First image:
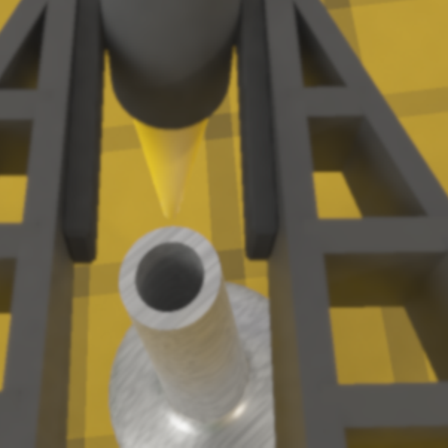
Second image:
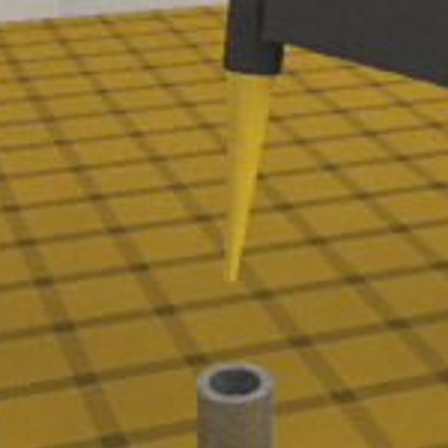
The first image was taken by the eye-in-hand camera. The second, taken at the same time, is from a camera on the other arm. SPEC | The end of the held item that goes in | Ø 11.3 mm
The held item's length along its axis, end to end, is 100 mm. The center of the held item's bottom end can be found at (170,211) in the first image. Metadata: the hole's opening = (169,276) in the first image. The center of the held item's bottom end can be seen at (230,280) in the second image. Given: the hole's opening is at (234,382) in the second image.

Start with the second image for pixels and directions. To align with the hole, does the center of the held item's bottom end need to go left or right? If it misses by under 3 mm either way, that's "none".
none
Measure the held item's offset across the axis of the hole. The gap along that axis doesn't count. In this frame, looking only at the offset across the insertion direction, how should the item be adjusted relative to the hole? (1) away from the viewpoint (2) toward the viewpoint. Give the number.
2
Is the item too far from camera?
Yes
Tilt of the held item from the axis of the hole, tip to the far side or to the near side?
Near side
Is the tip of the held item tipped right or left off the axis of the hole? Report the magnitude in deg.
Left, 6°
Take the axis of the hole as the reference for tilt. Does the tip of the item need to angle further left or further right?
Further right
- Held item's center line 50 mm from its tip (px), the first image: (170,73)
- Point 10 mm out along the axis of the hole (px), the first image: (160,251)
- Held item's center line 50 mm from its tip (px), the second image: (252,68)
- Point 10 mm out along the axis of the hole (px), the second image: (235,343)
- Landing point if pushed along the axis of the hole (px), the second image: (230,373)
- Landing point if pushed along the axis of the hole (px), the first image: (191,275)
